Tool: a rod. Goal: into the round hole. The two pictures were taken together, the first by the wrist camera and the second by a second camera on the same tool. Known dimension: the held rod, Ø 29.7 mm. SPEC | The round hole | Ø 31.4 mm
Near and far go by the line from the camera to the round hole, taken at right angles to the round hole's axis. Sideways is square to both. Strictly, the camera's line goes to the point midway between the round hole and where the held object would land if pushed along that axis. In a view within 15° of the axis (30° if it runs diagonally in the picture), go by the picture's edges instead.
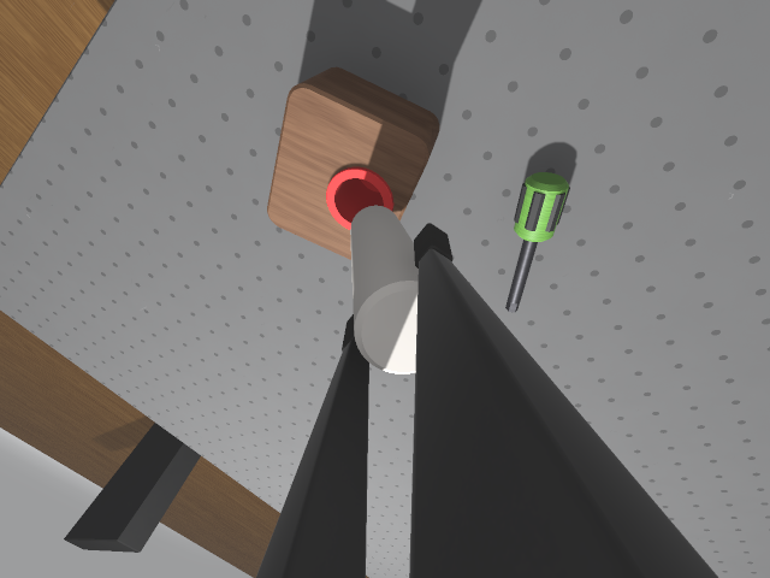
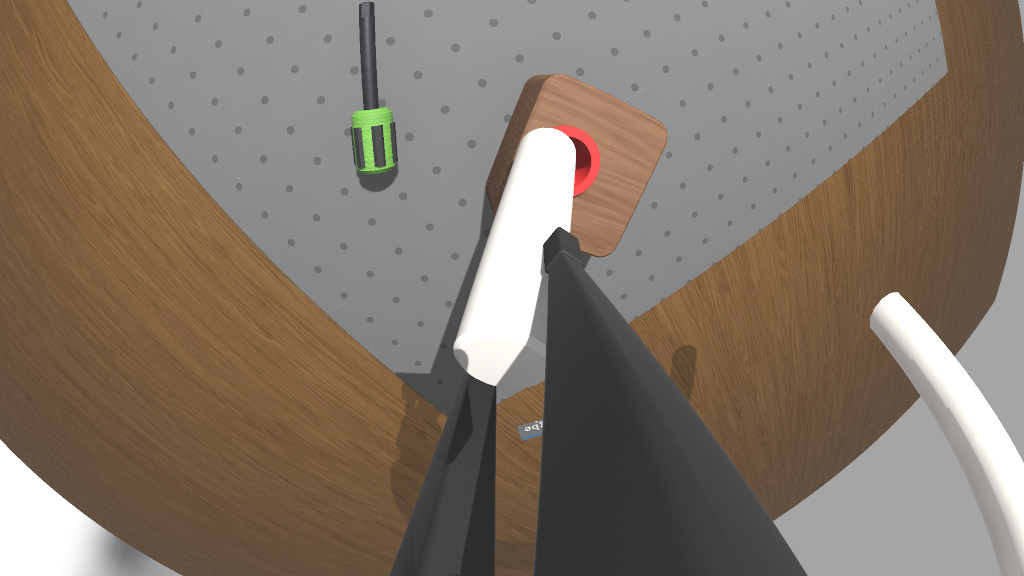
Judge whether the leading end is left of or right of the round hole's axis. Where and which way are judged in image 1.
Right
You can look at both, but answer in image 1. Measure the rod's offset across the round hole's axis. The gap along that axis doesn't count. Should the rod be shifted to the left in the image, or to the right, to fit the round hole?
It should be shifted to the left.
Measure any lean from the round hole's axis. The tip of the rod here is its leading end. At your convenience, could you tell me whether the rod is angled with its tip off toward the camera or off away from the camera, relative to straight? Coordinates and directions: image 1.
Away
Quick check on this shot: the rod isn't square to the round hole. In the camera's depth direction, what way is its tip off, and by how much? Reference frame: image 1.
Away from the camera, 24°
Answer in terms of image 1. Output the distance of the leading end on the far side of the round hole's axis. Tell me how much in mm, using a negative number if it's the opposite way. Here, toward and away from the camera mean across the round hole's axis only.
1.4
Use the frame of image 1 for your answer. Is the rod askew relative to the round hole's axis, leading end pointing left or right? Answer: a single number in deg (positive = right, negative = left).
-8
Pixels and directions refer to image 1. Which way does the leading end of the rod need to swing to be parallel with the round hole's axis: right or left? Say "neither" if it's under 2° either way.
Right
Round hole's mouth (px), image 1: (358, 203)
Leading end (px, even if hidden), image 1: (375, 230)
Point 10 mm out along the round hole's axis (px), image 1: (354, 210)
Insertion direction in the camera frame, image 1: [0.23, -0.61, 0.76]
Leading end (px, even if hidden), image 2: (547, 152)
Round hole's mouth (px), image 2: (565, 163)
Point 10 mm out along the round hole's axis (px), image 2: (570, 166)
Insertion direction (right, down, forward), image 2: [-0.15, -0.51, 0.85]
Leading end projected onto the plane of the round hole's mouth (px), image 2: (541, 147)
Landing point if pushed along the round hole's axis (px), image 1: (381, 218)
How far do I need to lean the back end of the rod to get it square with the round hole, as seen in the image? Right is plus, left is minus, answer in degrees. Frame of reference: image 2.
18°
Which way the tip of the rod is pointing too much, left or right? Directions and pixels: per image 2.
It points too much to the right.
